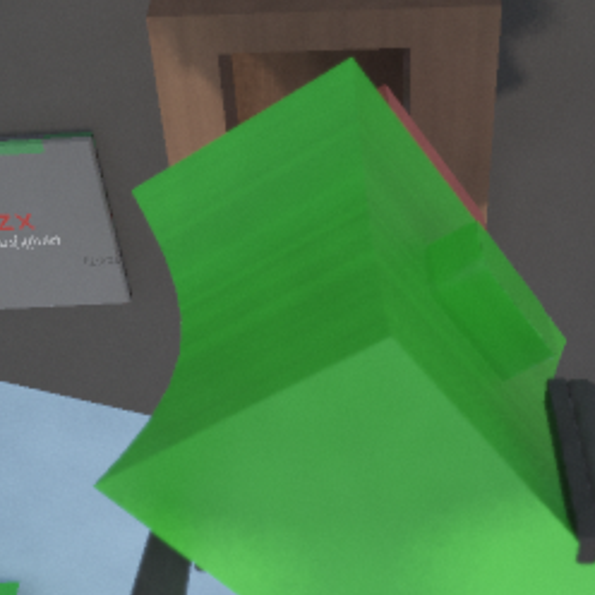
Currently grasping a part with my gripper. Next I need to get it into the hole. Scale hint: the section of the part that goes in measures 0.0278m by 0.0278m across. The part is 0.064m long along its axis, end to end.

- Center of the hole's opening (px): [317, 130]
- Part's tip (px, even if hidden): [354, 191]
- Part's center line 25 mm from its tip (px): [368, 306]
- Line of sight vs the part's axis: 37 degrees
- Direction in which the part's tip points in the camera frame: [-0.05, -0.63, 0.77]
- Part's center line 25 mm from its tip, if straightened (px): [358, 307]
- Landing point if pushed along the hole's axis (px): [352, 136]
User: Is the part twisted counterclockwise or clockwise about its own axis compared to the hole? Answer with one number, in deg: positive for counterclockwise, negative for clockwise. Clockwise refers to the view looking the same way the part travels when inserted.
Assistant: 31
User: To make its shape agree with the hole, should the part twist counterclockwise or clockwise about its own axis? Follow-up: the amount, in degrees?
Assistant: Clockwise, 31 degrees
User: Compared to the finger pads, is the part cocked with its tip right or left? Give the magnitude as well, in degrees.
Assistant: Left, 3 degrees
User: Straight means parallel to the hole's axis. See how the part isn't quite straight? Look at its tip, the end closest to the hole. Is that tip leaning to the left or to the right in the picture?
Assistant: Left
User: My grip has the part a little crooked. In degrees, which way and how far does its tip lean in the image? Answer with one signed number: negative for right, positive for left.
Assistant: 3°
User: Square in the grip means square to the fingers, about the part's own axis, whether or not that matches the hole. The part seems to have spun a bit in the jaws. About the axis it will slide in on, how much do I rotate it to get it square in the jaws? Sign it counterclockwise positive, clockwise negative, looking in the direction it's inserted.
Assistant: -31°
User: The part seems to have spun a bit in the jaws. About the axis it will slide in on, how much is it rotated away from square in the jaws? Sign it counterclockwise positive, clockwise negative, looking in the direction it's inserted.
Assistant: 31°
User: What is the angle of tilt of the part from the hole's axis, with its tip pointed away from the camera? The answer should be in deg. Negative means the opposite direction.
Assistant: 0
